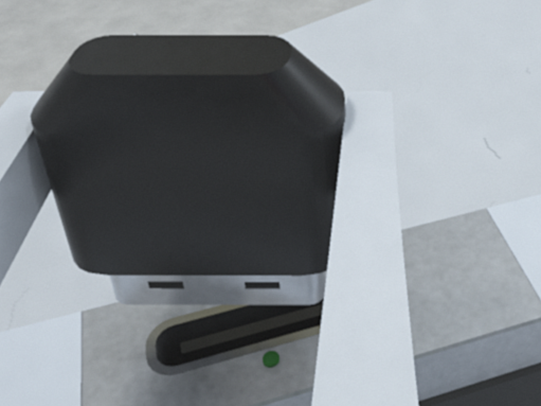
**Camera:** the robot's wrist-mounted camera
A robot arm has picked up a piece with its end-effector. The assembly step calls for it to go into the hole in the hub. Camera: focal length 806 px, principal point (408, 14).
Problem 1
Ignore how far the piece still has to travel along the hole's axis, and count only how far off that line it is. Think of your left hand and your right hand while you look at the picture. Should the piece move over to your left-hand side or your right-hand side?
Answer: It should move over to the right-hand side.

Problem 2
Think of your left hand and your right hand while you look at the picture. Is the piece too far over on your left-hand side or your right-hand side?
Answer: It's too far over on the left-hand side.

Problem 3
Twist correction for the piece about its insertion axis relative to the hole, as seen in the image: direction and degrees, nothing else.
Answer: counterclockwise 19°

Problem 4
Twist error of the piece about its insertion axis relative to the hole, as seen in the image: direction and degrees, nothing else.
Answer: clockwise 19°
